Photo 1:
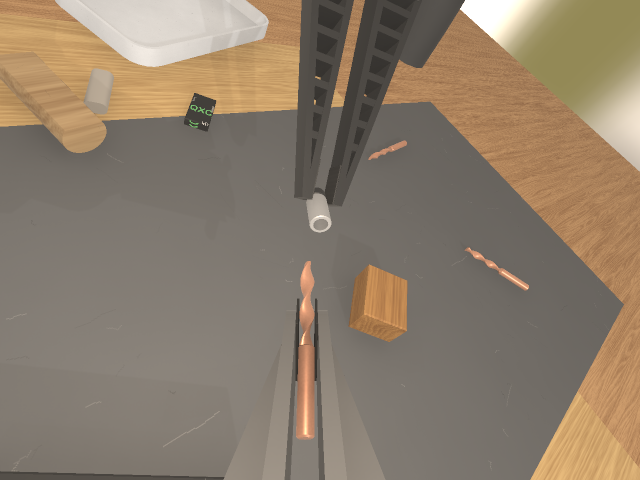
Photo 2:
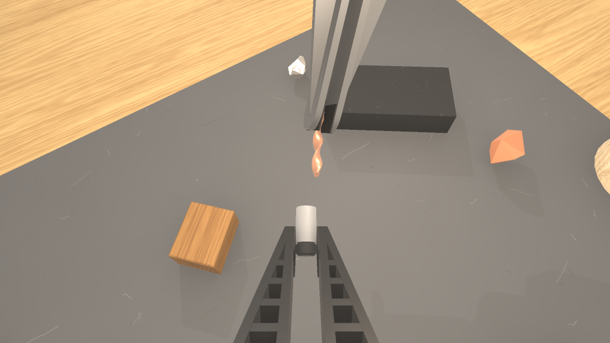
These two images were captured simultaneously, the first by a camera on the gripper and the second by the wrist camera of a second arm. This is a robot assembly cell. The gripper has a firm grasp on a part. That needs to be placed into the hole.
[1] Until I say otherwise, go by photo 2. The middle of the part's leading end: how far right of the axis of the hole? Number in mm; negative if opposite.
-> +6
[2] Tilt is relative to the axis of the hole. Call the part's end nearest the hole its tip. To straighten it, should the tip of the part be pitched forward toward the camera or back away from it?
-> The tip should be pitched back away from the camera.
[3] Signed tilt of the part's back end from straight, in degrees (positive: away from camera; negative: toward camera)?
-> +10°
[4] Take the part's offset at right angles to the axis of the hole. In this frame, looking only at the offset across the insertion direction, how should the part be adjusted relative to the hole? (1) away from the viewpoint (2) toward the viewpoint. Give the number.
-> 2
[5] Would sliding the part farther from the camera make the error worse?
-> Yes
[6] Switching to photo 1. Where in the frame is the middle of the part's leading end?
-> x=307, y=264
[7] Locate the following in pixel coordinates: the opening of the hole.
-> x=320, y=224
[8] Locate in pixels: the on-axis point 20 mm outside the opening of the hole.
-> x=326, y=255
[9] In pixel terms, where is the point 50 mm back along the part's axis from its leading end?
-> x=306, y=385
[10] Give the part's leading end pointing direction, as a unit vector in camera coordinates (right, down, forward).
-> [-0.01, -0.79, 0.62]
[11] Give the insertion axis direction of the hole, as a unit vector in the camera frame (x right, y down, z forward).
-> [-0.12, -0.68, 0.72]
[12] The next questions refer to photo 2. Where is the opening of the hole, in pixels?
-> x=306, y=207
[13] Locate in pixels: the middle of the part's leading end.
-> x=316, y=174
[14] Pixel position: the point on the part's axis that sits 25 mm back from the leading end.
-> x=318, y=135
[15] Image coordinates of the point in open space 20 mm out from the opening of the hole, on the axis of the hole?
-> x=306, y=169
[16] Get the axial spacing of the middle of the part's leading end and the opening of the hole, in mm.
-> 19 mm
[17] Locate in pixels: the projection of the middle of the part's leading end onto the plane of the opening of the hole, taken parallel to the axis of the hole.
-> x=316, y=210
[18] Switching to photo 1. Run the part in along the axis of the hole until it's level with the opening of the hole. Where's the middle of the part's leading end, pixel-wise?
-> x=303, y=234
